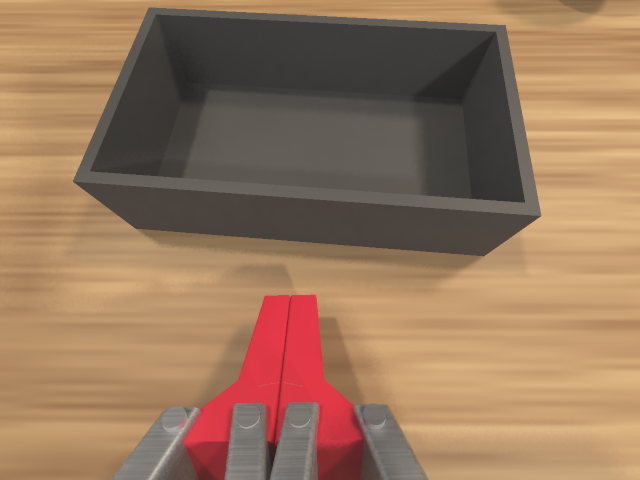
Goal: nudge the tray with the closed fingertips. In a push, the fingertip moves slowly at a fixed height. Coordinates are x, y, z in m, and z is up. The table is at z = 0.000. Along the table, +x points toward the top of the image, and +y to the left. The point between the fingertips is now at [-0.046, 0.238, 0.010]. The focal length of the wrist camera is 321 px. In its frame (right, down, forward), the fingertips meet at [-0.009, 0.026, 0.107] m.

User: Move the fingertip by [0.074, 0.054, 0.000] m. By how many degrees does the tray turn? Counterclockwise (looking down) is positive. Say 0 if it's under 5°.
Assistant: -27

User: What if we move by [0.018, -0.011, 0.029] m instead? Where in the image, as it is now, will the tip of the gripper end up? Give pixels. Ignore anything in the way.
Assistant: [326, 233]
